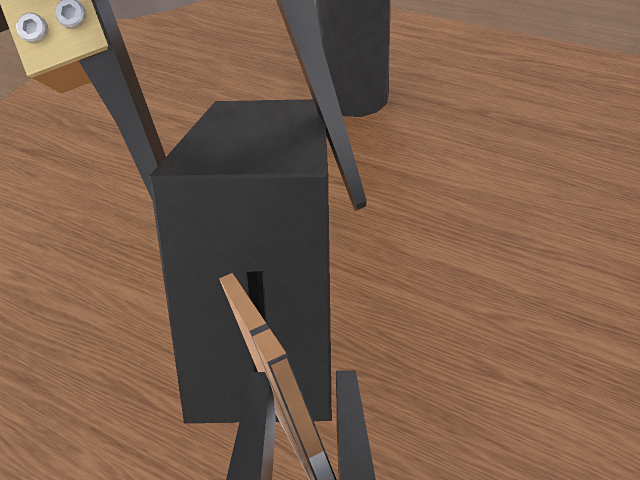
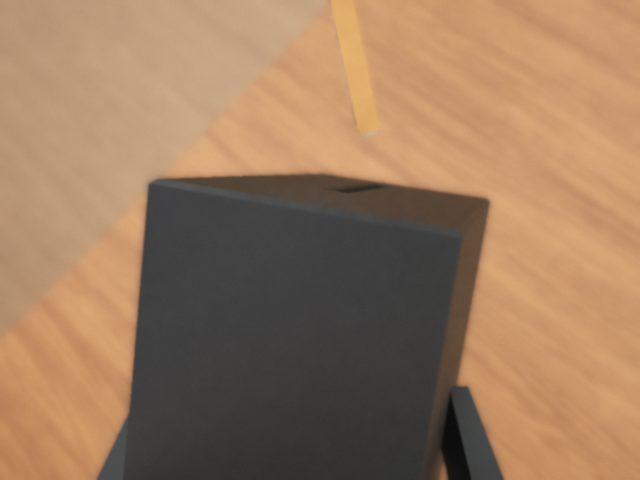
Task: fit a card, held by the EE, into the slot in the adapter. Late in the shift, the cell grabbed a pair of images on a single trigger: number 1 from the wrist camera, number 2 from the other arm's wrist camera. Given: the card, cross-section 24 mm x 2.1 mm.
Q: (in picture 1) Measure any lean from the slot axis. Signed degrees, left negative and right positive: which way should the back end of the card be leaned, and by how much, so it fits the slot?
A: -15.6°
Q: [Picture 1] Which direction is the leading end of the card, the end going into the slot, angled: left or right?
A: left
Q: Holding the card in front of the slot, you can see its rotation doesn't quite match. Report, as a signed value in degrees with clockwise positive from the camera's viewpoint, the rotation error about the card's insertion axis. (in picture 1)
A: -16.5 degrees
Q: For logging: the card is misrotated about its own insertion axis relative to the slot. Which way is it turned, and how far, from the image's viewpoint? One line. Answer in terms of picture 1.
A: counterclockwise 16.5 degrees
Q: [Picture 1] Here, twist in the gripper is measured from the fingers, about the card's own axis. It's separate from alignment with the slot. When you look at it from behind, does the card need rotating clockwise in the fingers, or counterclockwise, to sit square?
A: clockwise
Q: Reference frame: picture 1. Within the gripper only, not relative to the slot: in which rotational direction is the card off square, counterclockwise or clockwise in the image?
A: Counterclockwise
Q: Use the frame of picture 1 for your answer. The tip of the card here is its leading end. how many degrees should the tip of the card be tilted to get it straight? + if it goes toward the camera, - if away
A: +14.2°
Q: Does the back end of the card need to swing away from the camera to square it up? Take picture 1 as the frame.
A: Yes
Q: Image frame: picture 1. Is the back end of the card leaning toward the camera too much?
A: Yes
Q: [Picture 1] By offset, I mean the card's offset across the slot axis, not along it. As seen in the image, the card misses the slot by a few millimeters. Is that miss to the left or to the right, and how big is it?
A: To the left, 0.7 mm
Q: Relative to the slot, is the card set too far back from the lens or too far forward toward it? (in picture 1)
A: Too far forward toward the lens, 3.5 mm.
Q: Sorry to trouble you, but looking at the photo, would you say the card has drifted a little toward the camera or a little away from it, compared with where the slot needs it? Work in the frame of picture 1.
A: toward
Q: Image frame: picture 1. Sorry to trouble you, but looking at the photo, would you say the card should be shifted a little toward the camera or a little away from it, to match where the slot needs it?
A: away
